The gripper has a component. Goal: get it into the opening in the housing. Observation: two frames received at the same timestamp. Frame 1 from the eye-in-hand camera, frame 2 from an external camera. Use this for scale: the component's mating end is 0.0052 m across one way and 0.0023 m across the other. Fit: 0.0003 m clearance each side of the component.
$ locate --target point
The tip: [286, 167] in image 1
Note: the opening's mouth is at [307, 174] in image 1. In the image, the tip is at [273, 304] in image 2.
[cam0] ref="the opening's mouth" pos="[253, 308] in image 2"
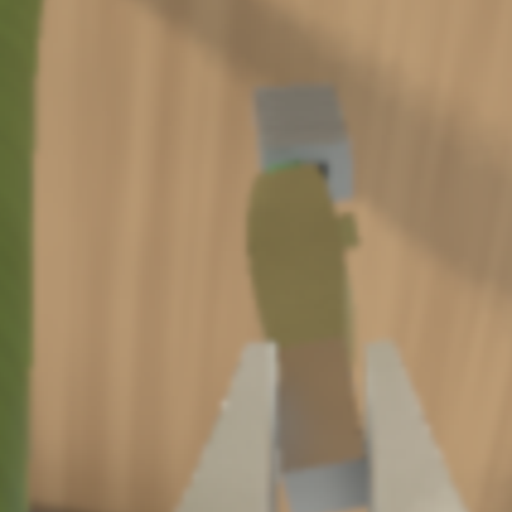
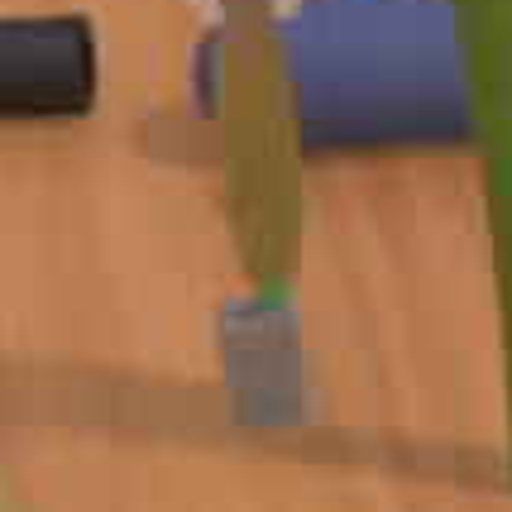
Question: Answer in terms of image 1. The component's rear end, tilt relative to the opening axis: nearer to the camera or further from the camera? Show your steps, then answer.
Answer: If it were straight, the component would be seen about 28° from end-on
It's seen about 25° from end-on
Its rear end leans 28 - 25 = 3° nearer to the camera, so its tip points further from the camera
=> nearer
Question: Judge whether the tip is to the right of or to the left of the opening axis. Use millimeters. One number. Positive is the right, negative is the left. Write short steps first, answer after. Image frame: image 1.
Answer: Tip at [286, 167], opening at [307, 174]
Gap along the axis ≈ 1.0 mm
Pushed straight in, it lands at [286, 164]
Its miss has a component of 19.0 px to the left
Scale that way ≈ 7.66 px/mm
Offset = 19.0 / 7.66 = 2.5 mm
=> -2.5
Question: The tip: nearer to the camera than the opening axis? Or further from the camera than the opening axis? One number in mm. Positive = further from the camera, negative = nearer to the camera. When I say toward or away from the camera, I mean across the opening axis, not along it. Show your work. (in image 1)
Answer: Image 1: tip at [286, 167], opening at [307, 174]
Image 2: tip at [273, 304], opening at [253, 308]
Let g be the gap along the axis, d the offset away from image 1's camera, and s the offset to the right in image 1
s ≈ -2.5 mm
In image 1 it looks -1.4 mm out along the axis: 0.48 g + 0.88 d + 0.01 s = -1.4
In image 2 it looks 0.2 mm out along the axis: 0.87 g + 0.47 d - 0.15 s = 0.2
Solving: g = 0.9 mm, d = -2.1 mm
=> -2.1
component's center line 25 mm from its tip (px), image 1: [298, 260]
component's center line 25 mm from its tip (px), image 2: [258, 163]
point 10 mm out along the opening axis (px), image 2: [245, 251]
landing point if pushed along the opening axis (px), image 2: [273, 310]
